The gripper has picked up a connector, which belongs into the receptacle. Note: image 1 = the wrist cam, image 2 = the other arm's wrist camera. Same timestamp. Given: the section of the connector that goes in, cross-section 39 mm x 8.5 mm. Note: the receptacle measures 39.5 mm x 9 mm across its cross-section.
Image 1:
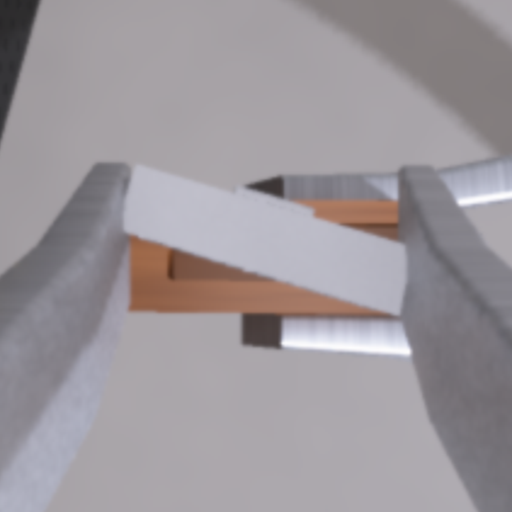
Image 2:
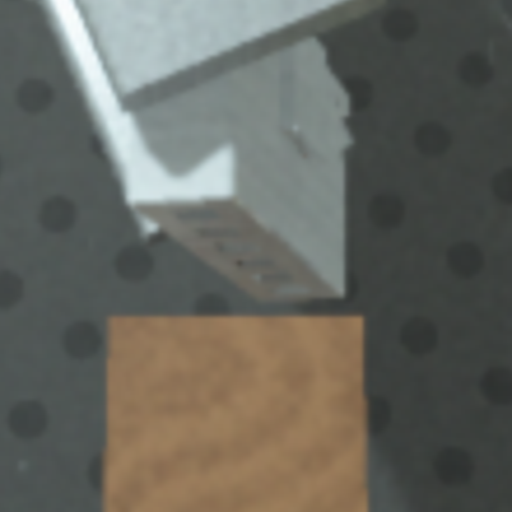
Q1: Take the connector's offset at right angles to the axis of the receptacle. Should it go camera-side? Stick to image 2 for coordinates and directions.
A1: Yes.

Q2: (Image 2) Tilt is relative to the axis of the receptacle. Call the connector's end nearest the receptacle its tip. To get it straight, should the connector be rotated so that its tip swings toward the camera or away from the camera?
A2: Toward the camera

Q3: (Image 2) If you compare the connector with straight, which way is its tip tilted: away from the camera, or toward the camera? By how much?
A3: Away from the camera, 3 degrees
